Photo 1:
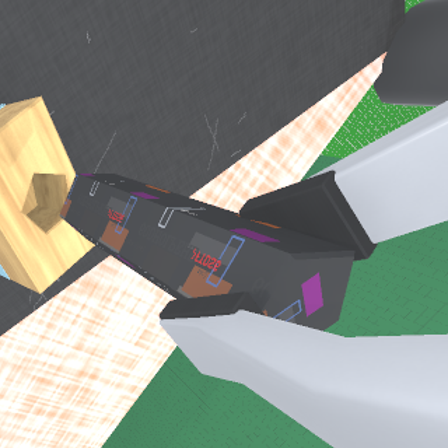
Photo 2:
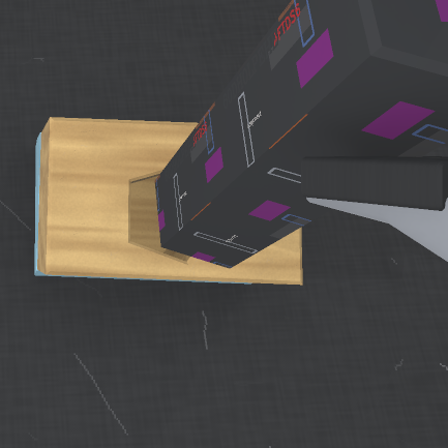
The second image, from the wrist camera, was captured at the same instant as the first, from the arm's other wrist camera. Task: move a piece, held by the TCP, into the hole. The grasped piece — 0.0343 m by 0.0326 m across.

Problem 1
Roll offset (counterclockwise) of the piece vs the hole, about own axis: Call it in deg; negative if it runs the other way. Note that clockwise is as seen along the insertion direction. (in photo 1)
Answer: +2
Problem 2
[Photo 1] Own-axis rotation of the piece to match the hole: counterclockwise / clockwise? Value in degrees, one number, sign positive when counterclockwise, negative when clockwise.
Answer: -2
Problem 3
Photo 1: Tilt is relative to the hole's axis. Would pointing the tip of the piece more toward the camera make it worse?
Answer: No
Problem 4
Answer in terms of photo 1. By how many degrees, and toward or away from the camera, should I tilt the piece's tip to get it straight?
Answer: 10 degrees, toward the camera.
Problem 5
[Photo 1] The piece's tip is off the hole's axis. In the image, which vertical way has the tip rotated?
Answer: Up
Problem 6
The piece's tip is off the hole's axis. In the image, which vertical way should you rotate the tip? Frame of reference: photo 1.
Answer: Down
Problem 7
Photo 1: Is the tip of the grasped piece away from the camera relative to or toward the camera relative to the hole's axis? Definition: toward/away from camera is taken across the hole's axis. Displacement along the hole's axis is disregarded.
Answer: Away
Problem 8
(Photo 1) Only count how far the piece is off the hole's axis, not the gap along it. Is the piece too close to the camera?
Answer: No.
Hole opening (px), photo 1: (49, 201)
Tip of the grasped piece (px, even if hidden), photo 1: (90, 203)
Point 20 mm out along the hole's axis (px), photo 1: (69, 203)
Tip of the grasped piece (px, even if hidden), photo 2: (203, 214)
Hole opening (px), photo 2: (171, 212)
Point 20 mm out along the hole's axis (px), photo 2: (187, 210)
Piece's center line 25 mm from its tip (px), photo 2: (230, 190)
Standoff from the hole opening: 36.5 mm
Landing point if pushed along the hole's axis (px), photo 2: (172, 217)
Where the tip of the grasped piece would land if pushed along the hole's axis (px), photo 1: (51, 198)
